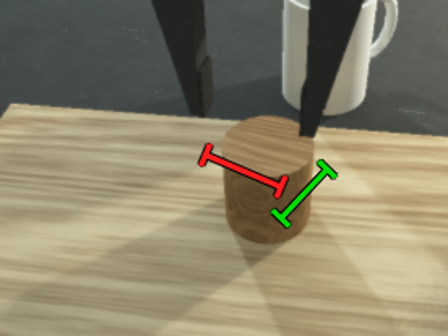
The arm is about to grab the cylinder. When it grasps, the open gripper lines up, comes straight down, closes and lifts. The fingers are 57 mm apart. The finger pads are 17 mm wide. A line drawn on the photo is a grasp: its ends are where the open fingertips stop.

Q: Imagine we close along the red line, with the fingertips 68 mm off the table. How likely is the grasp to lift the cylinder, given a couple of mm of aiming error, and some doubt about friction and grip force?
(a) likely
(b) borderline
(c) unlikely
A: c
